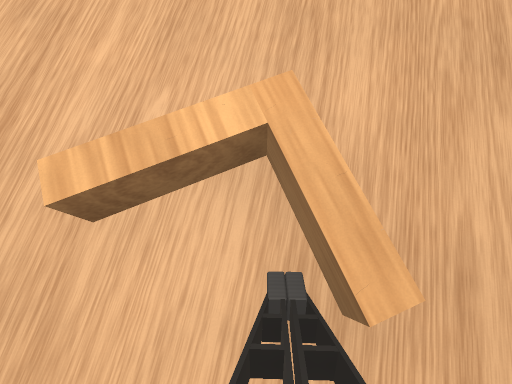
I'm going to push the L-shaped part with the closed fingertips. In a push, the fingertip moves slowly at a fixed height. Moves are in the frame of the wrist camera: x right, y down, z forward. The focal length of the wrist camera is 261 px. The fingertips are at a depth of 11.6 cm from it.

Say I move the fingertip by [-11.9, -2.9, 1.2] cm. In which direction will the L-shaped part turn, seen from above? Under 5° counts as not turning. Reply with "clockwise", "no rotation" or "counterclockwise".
no rotation

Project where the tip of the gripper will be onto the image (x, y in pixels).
[38, 215]

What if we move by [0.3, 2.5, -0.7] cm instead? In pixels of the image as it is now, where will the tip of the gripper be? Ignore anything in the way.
[292, 347]

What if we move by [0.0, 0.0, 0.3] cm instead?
[283, 279]
